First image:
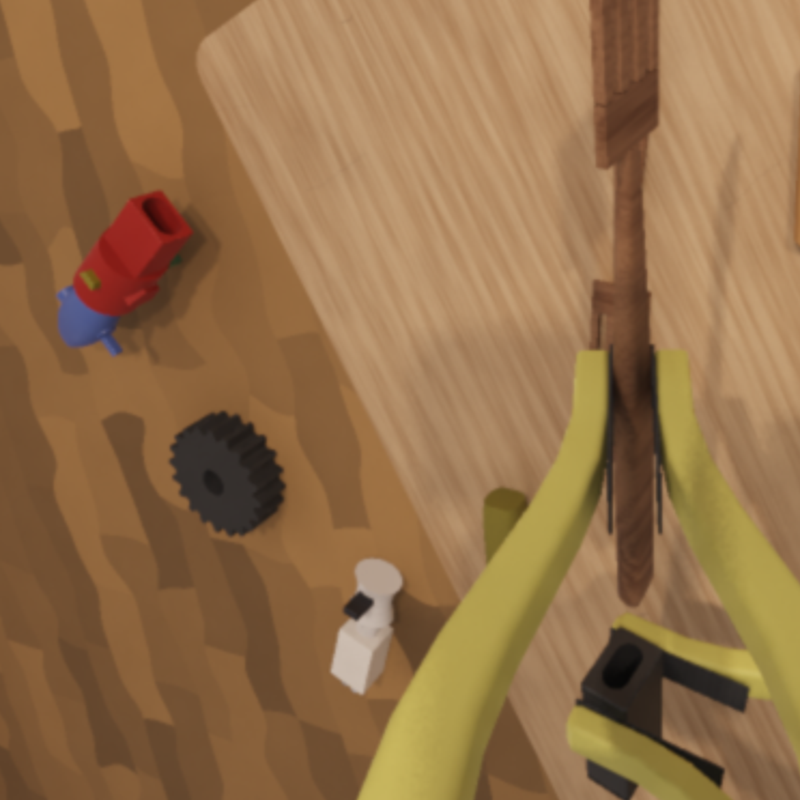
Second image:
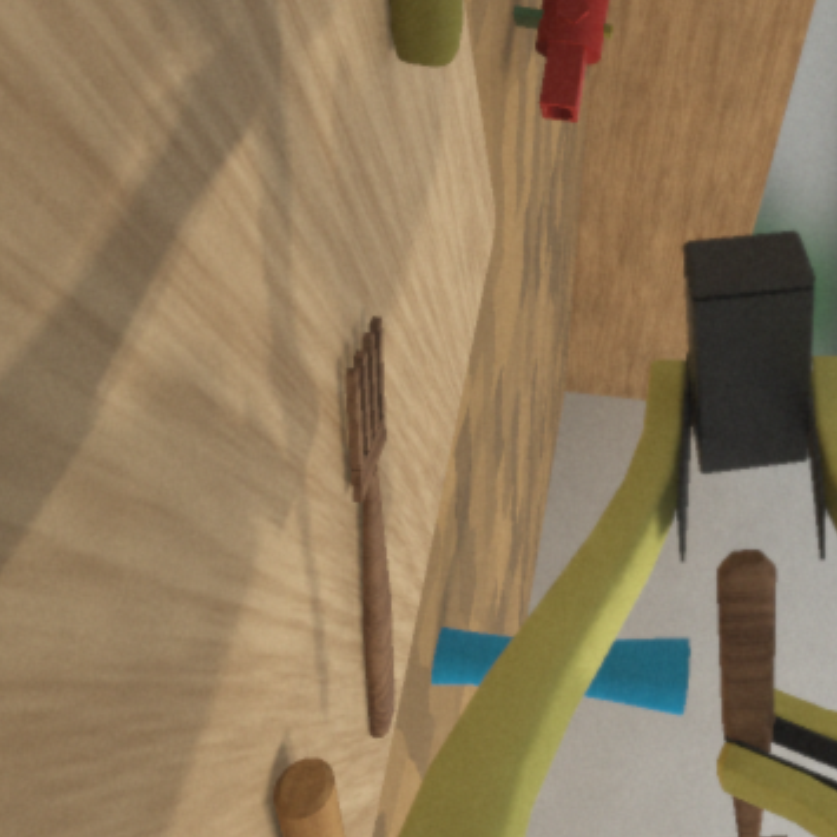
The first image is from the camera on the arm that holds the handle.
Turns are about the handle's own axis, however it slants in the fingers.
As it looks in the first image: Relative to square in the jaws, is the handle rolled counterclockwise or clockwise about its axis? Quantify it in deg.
27° clockwise
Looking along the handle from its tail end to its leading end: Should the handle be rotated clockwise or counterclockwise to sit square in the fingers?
Counterclockwise
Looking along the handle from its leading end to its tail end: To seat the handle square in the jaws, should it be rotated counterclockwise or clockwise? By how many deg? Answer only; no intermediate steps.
27° clockwise
